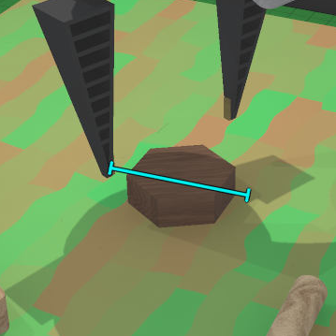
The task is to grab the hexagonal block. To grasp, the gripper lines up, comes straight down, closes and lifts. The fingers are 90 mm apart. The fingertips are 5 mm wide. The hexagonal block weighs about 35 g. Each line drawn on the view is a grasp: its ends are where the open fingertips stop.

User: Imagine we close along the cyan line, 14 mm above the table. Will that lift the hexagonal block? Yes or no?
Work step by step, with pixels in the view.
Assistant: Open fingertips: (110, 167) and (247, 195)
Way in: clear.
The fingers overlap it by 6 mm from their tips.
Width at the pads: 57 mm
Once gripped, the pads press on it head-on.
Weight: about 35 g
Center of mass: (181, 185), 2 mm horizontally from the middle of where it's gripped
The pads can hold that.
Answer: Yes
